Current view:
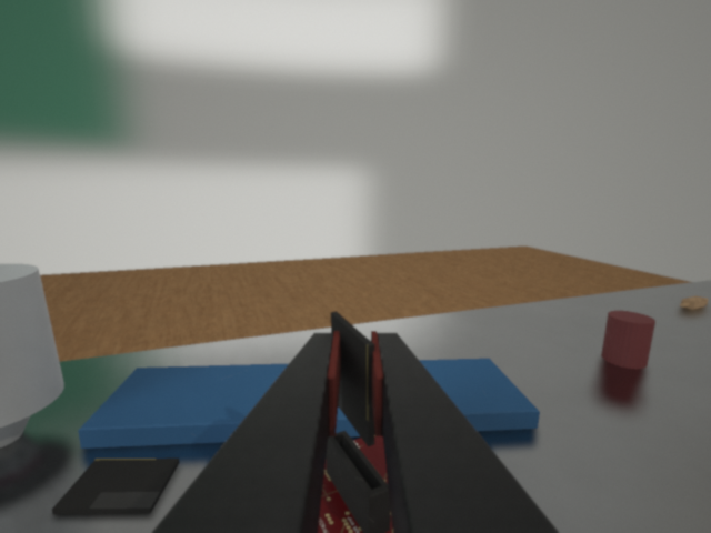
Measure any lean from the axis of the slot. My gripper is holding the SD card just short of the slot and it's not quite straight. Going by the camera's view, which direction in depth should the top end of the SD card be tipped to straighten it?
Away from the camera

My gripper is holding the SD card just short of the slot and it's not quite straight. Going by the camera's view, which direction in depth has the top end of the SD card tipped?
Toward the camera

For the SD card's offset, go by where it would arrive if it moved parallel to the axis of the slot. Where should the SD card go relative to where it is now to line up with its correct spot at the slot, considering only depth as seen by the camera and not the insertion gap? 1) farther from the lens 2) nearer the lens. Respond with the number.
2

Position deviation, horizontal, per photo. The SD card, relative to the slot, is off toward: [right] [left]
Left

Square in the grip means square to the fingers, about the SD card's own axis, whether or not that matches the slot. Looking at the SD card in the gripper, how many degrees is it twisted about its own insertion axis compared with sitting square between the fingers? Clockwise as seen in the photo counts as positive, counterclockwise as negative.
-26.9°

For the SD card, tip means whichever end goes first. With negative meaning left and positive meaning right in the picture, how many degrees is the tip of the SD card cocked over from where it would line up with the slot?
1.6°
